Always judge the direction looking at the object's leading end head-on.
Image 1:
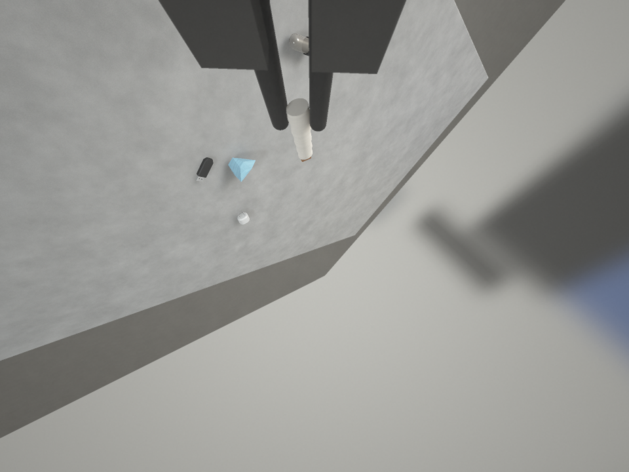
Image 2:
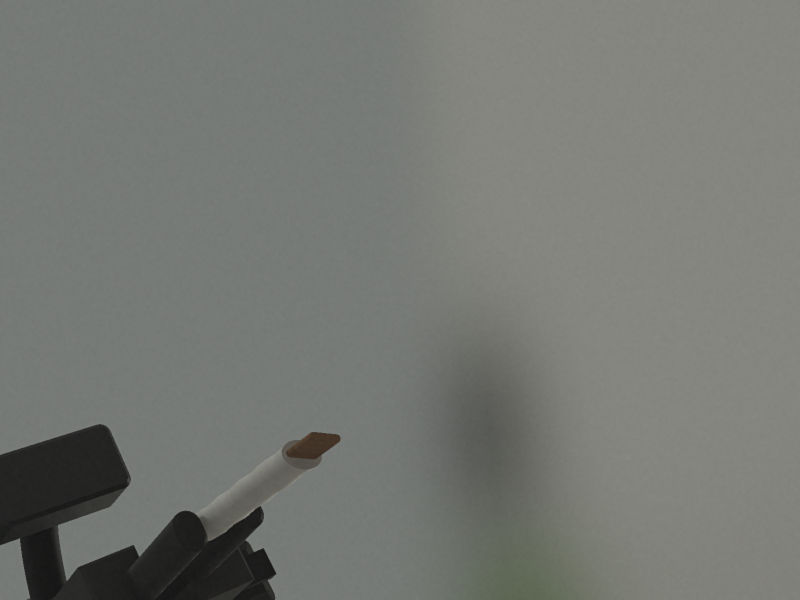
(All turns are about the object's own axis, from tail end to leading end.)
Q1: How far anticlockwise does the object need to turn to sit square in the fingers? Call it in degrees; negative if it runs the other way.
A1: 24
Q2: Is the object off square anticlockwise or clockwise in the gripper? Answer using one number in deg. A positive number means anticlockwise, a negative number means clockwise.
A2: -24
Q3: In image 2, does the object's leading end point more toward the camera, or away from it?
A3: Toward
